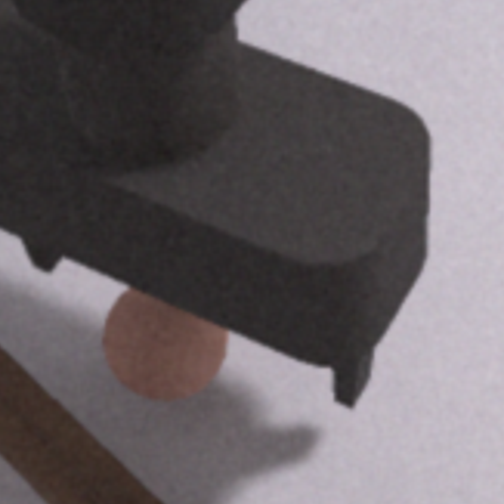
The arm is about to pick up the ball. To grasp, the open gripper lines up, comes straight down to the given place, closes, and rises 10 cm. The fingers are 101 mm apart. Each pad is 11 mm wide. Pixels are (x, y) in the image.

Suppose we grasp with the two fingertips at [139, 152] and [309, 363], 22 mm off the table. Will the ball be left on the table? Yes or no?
Yes
